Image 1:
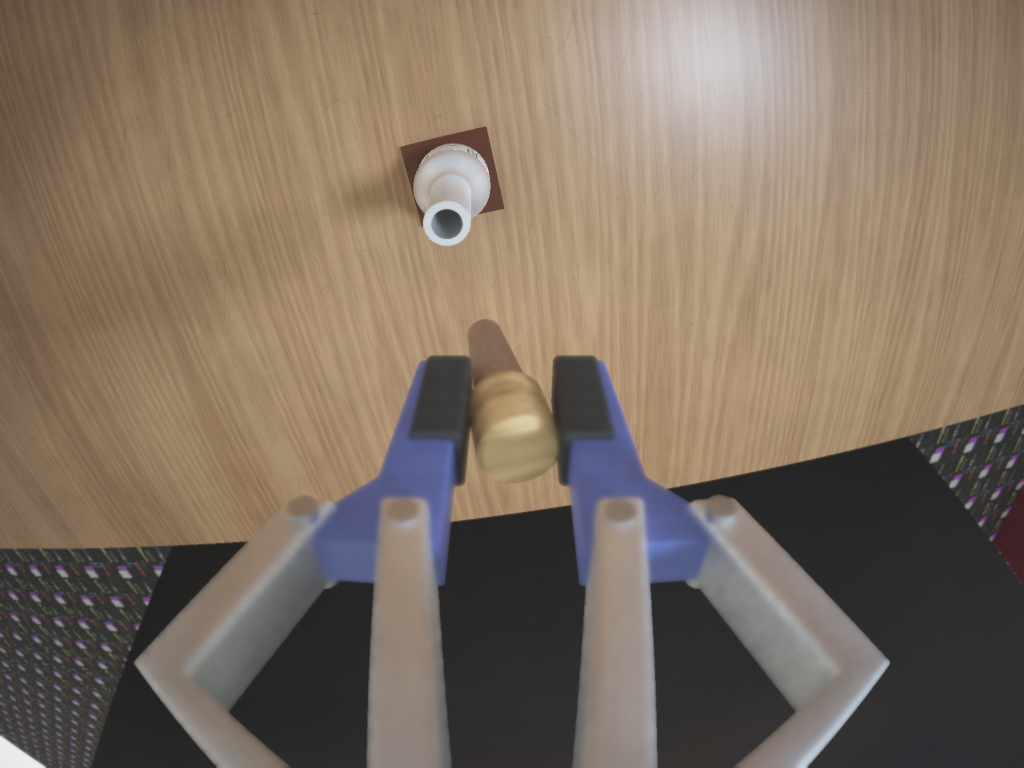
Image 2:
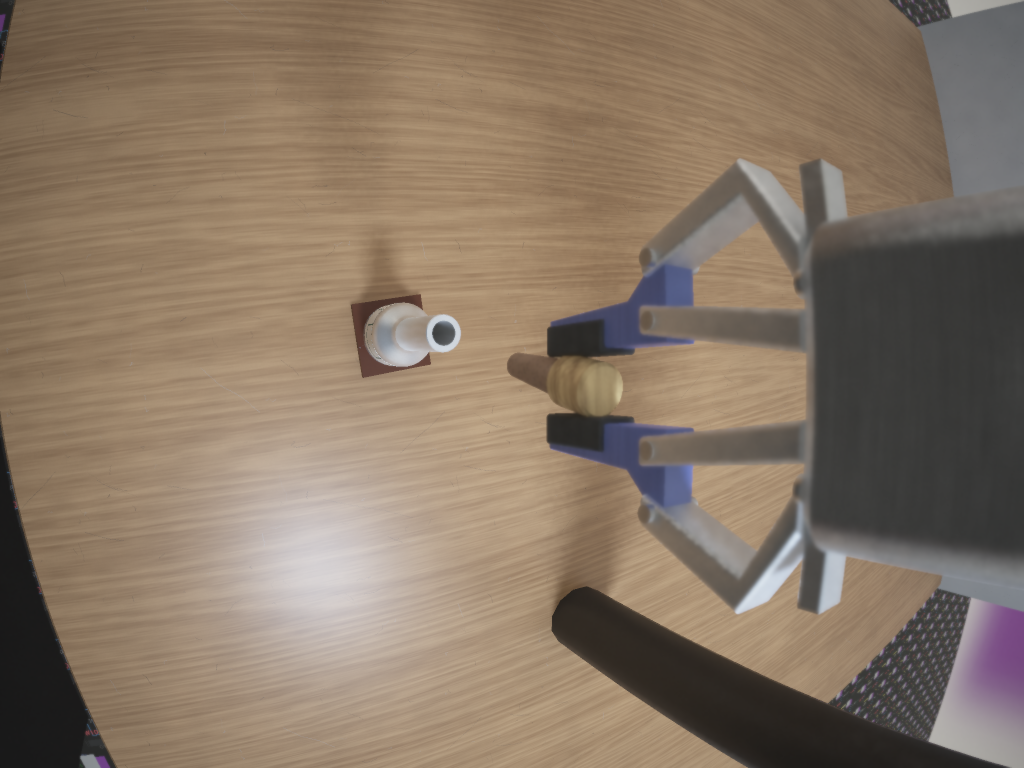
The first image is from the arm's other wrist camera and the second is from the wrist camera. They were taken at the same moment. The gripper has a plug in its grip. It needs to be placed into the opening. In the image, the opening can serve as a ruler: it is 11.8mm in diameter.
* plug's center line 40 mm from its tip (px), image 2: [587, 386]
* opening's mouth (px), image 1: [446, 224]
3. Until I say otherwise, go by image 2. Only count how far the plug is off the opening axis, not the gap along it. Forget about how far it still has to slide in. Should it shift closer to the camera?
No
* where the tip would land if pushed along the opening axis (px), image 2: [432, 358]
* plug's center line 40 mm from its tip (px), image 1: [513, 431]
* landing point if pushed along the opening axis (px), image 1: [479, 235]
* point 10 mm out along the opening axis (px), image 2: [452, 332]
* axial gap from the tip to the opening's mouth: 78.7 mm
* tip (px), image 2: [517, 365]
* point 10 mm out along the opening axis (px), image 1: [445, 232]
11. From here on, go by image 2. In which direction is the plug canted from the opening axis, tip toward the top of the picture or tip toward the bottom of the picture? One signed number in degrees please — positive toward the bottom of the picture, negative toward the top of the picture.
-6
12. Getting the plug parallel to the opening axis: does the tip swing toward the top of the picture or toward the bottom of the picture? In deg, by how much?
down, 6°
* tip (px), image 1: [484, 334]
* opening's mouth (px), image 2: [443, 333]
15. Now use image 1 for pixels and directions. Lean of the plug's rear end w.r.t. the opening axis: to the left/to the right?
right
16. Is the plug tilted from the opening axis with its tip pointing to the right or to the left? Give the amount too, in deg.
left, 6°
